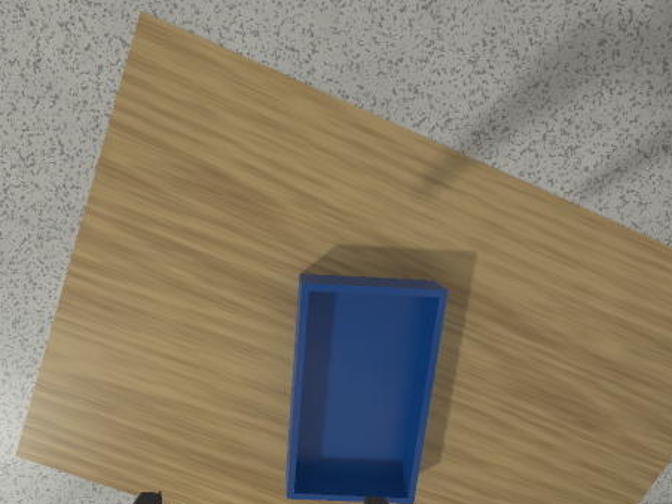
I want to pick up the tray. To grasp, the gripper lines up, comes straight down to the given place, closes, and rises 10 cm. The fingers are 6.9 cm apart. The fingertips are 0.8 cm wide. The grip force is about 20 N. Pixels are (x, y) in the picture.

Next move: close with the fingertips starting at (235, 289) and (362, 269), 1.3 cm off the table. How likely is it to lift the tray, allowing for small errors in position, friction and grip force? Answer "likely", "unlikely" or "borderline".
unlikely
